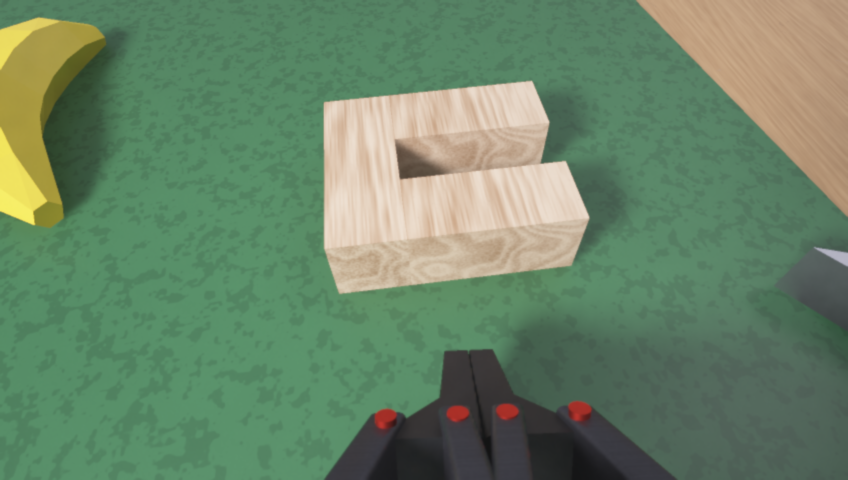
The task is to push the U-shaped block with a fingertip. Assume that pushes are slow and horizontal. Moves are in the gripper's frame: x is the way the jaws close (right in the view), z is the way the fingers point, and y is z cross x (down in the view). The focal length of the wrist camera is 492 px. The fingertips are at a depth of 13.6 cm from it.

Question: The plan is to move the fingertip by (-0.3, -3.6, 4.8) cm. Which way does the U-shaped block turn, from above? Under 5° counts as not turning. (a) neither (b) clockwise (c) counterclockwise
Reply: a

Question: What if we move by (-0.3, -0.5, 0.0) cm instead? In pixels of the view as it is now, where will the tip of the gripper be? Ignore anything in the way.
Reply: (459, 365)

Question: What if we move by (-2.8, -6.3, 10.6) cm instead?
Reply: (382, 126)

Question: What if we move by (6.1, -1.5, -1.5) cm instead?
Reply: (730, 350)

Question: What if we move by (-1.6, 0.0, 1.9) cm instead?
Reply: (412, 349)
